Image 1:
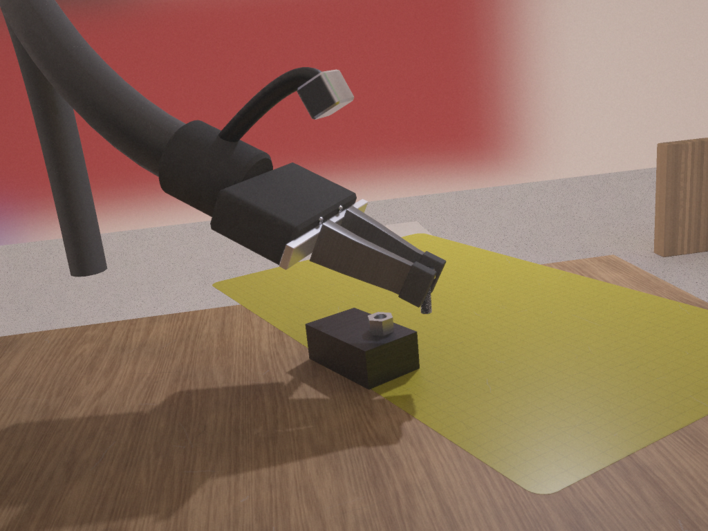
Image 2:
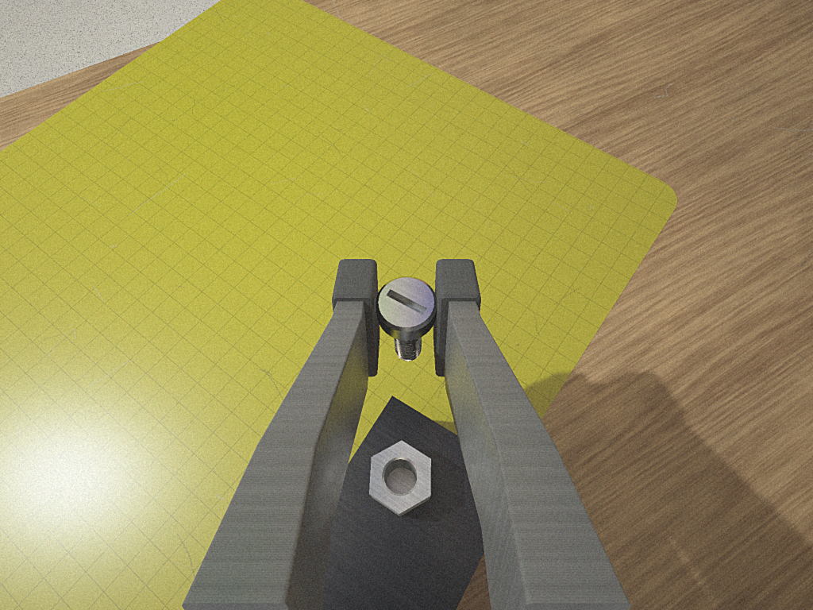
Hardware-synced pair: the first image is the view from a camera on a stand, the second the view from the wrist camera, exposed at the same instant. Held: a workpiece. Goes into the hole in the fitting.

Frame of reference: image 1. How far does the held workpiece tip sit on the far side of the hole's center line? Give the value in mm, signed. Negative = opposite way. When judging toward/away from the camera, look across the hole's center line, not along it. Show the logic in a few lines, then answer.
Tip at (426, 312), hole at (380, 316)
Gap along the axis ≈ 5.8 mm
Pushed straight in, it lands at (426, 320)
Its miss has a component of 7.2 px towards the camera
Scale that way ≈ 0.51 px/mm
Offset = 7.2 / 0.51 = 14.1 mm
Answer: -14.1
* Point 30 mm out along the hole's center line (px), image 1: (376, 276)
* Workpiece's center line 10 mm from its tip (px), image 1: (425, 298)
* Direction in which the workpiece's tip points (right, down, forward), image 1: [0.08, 0.96, 0.28]
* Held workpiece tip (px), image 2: (408, 349)
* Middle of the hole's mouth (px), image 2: (400, 476)
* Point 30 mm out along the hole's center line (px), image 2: (398, 459)
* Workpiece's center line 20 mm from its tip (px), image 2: (407, 321)
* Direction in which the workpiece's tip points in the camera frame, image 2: [0.02, 0.45, 0.90]
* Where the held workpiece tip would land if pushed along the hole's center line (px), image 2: (408, 355)
